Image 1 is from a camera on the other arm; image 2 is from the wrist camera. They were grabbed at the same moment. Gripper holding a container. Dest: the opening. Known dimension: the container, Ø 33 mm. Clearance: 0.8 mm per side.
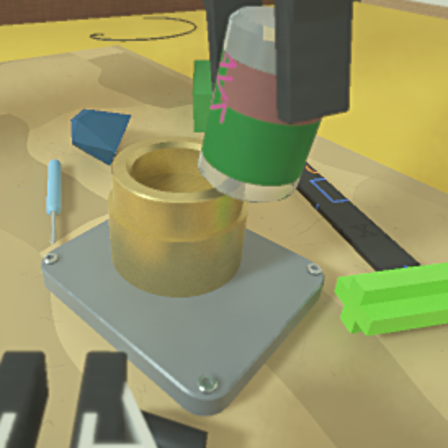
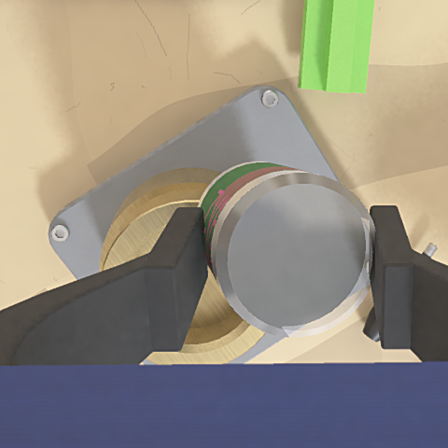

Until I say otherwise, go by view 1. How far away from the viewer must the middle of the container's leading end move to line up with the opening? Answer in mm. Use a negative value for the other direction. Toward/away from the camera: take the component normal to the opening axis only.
+9.0
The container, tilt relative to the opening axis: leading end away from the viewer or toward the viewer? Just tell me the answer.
Away
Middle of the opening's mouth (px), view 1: [179, 164]
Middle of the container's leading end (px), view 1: [245, 176]
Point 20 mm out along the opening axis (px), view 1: [180, 112]
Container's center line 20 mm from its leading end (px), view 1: [261, 123]
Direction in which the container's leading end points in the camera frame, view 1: [-0.14, 0.83, 0.54]
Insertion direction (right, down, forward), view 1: [-0.01, 0.87, 0.50]
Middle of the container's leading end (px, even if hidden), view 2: [257, 223]
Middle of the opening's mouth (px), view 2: [193, 288]
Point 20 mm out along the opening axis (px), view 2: [193, 315]
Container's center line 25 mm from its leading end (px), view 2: [275, 237]
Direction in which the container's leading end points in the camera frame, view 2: [-0.25, -0.15, 0.96]
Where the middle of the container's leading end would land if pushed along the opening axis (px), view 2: [256, 221]
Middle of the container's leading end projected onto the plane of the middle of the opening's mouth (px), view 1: [244, 182]
